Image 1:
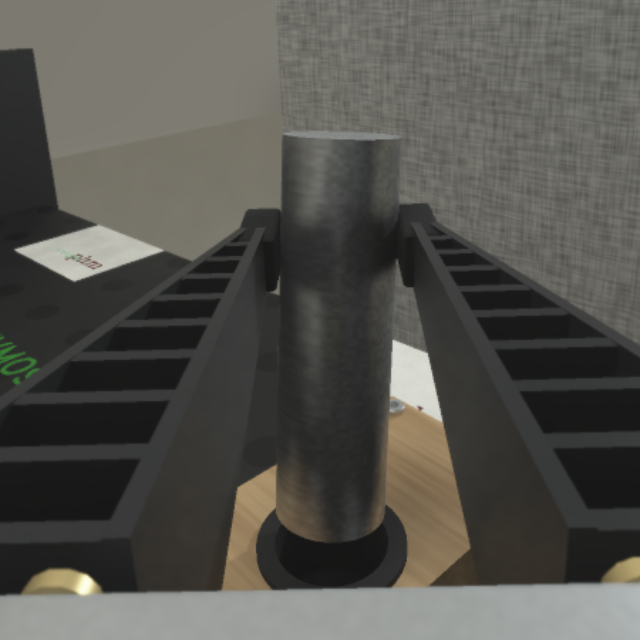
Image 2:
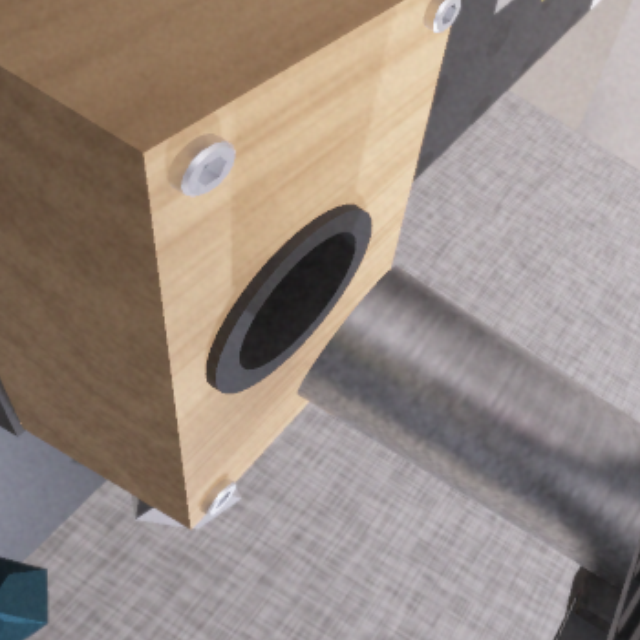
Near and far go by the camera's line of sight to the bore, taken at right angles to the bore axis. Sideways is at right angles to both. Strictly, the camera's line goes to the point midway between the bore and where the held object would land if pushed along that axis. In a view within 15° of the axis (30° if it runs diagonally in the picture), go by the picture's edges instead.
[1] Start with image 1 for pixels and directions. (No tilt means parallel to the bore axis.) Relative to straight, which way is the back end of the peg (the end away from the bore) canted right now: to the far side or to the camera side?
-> Far side
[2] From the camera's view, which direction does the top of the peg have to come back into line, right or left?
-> Left
